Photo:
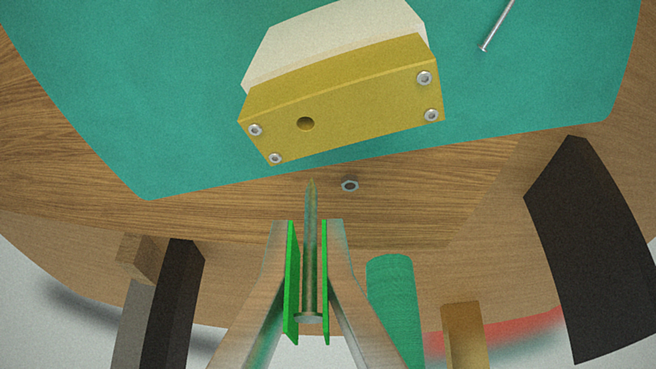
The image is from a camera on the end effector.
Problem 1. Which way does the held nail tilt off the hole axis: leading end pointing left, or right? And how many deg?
Left, 1°

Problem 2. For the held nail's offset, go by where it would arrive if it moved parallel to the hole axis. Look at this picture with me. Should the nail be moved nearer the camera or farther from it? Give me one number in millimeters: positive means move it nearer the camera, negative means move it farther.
+8 mm

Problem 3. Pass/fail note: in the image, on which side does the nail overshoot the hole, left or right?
Right

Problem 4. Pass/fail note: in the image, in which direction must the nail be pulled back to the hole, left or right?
Left

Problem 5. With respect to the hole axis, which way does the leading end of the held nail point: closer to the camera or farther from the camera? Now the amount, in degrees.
0°
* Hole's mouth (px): x=305, y=124
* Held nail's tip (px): x=311, y=177
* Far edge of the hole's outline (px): x=305, y=130
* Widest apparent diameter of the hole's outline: 18 px
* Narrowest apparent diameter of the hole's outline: 14 px
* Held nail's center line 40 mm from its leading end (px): x=309, y=288
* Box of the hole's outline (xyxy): [296, 117, 314, 131]
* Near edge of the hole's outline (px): x=306, y=117
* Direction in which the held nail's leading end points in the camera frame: [-0.02, -0.76, 0.64]
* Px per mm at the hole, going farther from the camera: 2.1
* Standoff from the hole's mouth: 20 mm
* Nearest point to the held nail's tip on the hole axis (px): x=301, y=161
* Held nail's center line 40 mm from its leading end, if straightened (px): x=305, y=288
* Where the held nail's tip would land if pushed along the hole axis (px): x=314, y=140
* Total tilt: 1°
